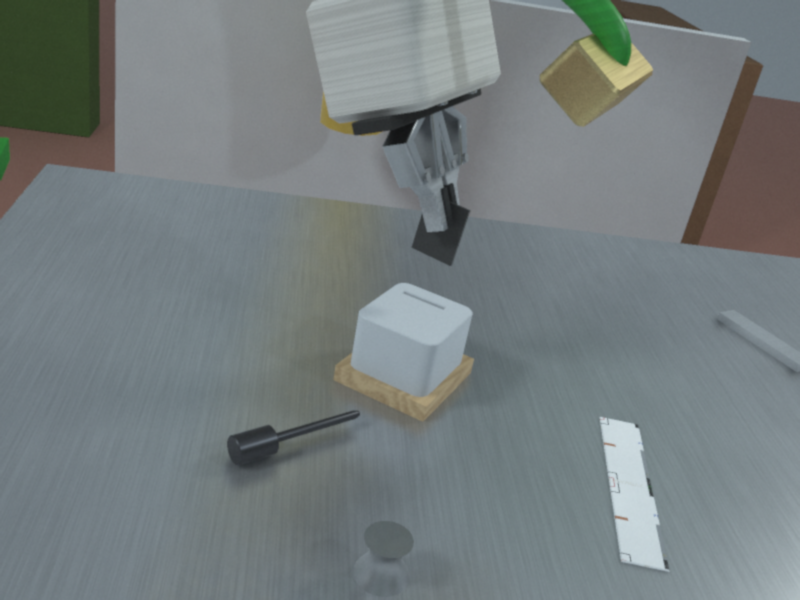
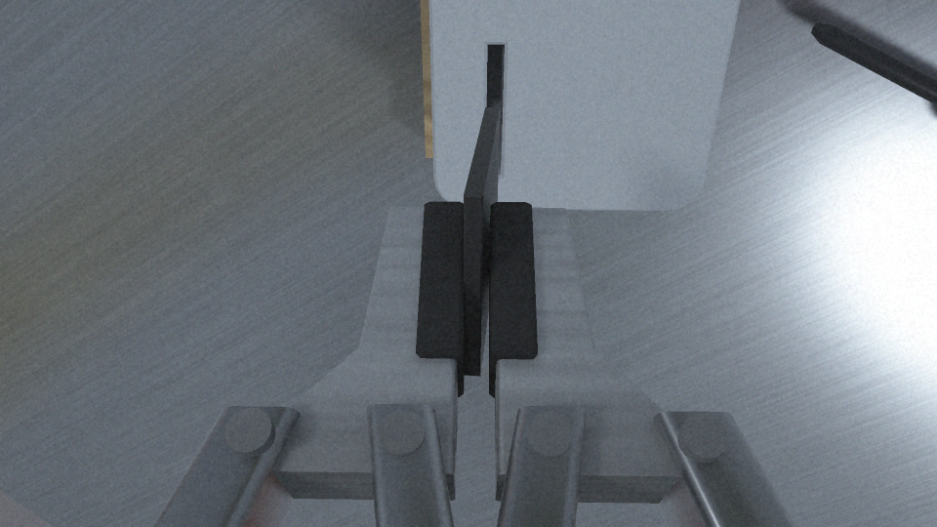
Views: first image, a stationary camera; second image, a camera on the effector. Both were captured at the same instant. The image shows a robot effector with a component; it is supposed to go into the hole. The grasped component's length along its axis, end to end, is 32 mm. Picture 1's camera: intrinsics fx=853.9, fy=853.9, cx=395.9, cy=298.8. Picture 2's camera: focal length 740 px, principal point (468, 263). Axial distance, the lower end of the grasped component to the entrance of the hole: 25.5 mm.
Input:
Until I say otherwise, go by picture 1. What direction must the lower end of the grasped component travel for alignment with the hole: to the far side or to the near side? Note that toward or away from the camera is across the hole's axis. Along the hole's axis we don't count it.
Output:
Near side

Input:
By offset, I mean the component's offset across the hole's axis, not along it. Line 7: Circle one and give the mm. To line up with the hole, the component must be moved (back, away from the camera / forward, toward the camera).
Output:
Forward, toward the camera, 1 mm

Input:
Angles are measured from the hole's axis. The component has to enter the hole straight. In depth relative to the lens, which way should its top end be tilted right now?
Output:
Toward the lens

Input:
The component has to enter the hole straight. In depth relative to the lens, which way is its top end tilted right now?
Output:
Away from the lens

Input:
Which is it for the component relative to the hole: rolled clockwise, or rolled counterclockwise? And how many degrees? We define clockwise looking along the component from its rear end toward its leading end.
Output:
0°

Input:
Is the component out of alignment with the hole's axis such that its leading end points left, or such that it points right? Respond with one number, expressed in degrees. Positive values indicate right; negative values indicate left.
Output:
-6

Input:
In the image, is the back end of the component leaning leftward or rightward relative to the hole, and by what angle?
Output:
Rightward, 6°
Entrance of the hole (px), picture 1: (423, 299)
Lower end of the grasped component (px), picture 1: (431, 256)
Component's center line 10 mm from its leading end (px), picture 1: (436, 239)
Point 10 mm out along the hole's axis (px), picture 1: (426, 283)
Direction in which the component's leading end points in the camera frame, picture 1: [-0.27, 0.86, 0.44]
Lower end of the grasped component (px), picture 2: (491, 184)
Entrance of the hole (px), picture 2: (494, 114)
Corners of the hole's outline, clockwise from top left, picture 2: (487, 45), (504, 45), (501, 176), (485, 176)
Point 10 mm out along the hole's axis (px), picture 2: (495, 137)
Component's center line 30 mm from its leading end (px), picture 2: (474, 283)
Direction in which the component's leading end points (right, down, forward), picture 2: [0.09, -0.48, 0.87]
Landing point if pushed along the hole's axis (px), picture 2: (489, 118)
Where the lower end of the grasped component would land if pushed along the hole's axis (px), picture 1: (422, 298)
